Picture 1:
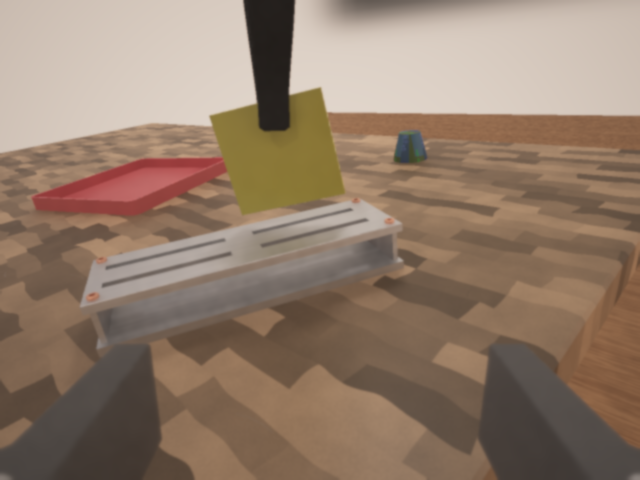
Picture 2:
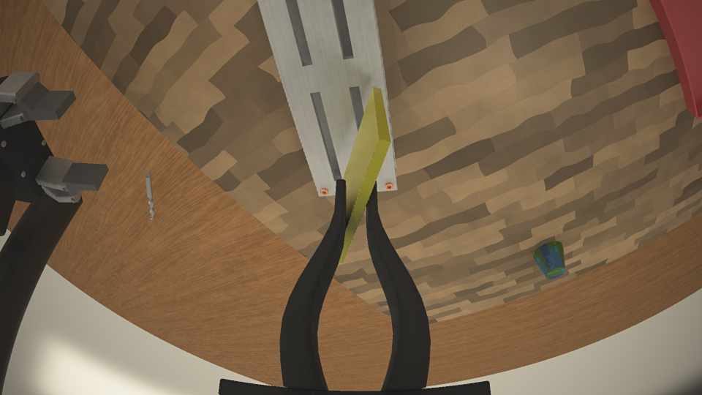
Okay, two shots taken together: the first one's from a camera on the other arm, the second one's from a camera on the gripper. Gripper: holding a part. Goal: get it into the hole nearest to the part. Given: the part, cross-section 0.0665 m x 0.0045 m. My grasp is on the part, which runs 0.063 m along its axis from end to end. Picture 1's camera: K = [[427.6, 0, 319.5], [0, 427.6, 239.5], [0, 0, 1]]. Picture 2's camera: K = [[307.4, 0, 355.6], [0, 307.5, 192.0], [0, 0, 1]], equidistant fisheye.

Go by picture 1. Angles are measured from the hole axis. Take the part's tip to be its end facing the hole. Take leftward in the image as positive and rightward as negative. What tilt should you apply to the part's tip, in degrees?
7°

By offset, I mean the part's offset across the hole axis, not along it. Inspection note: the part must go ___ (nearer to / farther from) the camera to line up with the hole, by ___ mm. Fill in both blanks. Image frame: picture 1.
Farther from, 3 mm

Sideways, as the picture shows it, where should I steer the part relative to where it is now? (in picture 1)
Further right

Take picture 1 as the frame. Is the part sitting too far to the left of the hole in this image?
Yes

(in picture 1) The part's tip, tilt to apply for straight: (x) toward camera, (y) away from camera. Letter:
y

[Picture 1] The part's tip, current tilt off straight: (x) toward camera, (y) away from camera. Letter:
x
